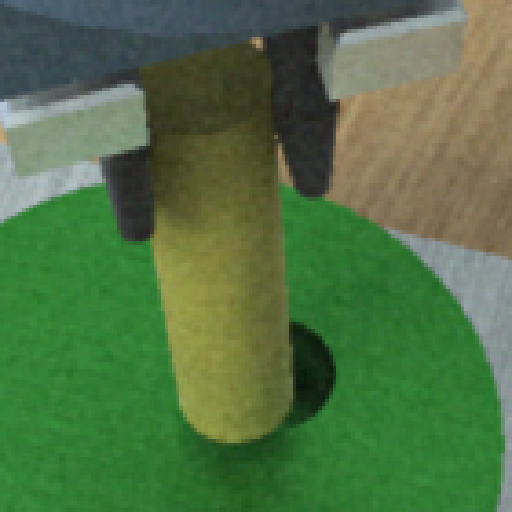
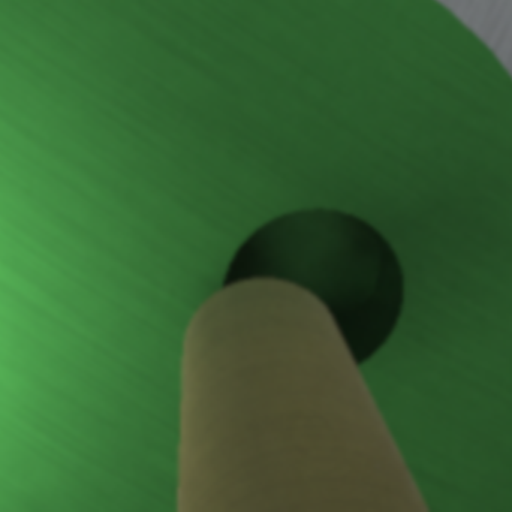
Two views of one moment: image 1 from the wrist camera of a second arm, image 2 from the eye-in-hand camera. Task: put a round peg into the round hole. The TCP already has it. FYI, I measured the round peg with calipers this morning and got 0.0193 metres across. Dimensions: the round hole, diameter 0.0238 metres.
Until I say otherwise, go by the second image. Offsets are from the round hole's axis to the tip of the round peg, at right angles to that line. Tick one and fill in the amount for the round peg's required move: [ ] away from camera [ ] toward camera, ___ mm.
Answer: Toward camera, 3.2 mm
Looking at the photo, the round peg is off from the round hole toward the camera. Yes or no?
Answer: No
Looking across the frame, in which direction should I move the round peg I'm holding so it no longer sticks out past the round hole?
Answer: To the right.
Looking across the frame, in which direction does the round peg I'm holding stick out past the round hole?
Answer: To the left.
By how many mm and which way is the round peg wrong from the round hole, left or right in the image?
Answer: 8.4 mm left
